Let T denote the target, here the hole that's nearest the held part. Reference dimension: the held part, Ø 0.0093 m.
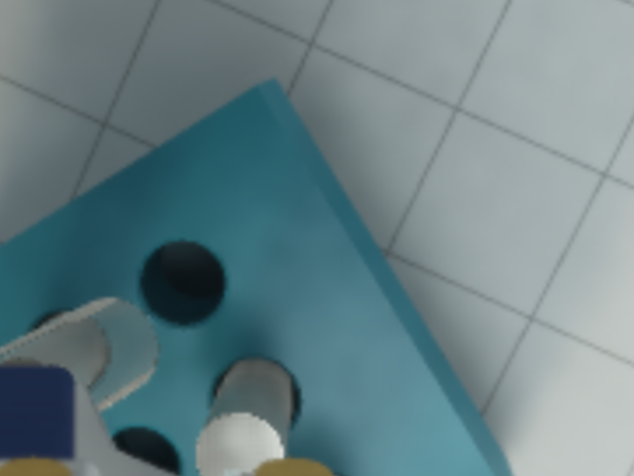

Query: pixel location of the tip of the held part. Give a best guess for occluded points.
x=116, y=343
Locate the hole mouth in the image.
x=182, y=283
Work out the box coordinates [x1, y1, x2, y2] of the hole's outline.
[140, 241, 224, 325]
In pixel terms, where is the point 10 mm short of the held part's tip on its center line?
x=75, y=367
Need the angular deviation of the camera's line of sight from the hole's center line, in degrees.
10
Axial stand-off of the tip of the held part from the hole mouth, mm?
Hard to tell when looking along the axis: roughly 42 to 64 mm. A side view would settle it.
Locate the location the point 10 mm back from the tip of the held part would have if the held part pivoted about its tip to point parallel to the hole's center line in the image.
x=101, y=362
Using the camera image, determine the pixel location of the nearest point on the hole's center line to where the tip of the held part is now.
x=135, y=347
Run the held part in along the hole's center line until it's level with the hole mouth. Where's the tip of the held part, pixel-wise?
x=167, y=280
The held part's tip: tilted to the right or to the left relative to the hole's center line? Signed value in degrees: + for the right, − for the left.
14
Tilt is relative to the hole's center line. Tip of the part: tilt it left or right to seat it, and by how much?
Left by 14°
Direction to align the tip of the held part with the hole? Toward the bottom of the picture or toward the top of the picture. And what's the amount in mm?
0.3 mm down
